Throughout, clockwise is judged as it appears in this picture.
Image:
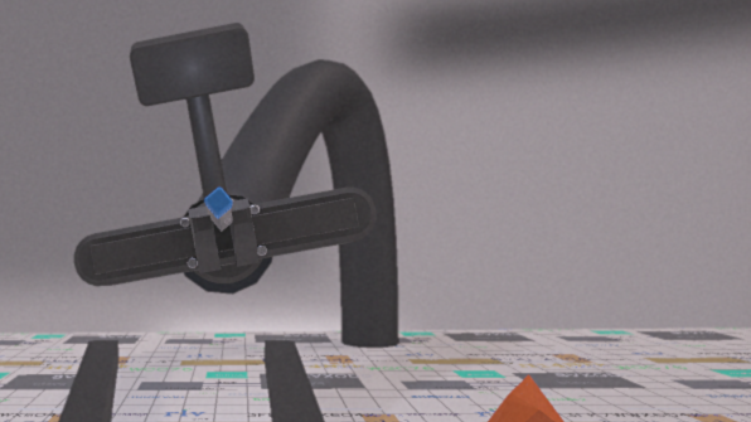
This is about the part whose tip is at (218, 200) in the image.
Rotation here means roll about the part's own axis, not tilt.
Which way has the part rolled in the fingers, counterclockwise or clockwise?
counterclockwise
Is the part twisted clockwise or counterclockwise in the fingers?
counterclockwise
